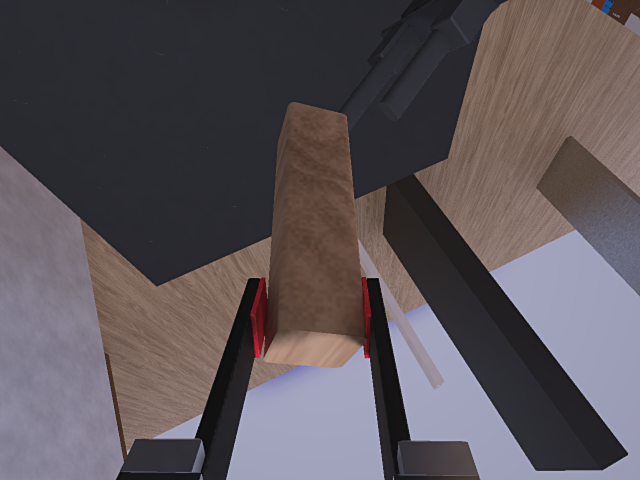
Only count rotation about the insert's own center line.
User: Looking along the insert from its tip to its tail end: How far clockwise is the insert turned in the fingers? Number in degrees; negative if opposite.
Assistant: -18
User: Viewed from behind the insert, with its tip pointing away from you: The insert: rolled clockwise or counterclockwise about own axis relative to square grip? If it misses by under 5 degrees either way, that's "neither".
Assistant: Clockwise
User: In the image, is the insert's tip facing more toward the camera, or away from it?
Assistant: Away
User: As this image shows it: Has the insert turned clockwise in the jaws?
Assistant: Yes
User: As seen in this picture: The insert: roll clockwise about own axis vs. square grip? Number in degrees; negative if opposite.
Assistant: 18
